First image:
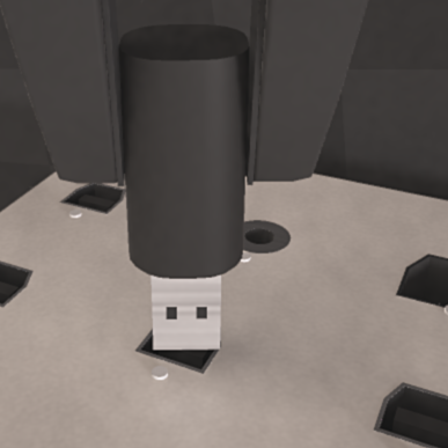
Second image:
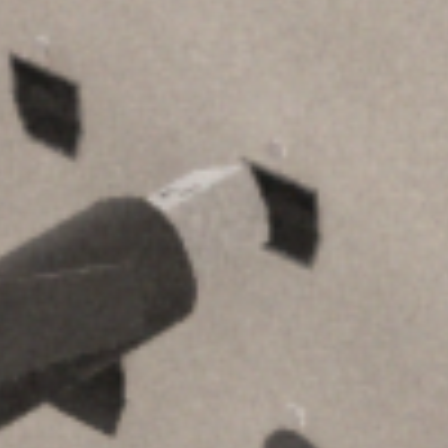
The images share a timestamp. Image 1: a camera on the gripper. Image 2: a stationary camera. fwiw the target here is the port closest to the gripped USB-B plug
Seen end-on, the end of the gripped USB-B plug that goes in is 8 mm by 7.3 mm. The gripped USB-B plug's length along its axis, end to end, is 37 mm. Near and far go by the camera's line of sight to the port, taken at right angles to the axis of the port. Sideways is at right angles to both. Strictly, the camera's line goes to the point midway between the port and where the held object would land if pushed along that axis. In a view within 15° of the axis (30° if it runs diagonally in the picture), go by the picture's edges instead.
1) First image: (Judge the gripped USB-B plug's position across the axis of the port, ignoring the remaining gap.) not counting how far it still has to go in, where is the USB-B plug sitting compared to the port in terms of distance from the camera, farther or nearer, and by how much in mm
nearer, 3.0 mm
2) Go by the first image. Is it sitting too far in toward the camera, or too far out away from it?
Too far in toward the camera
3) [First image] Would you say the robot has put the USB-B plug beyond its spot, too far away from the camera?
No
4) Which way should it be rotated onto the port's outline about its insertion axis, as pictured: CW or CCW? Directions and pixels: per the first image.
CW
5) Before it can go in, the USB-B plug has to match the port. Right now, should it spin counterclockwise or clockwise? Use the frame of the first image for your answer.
clockwise
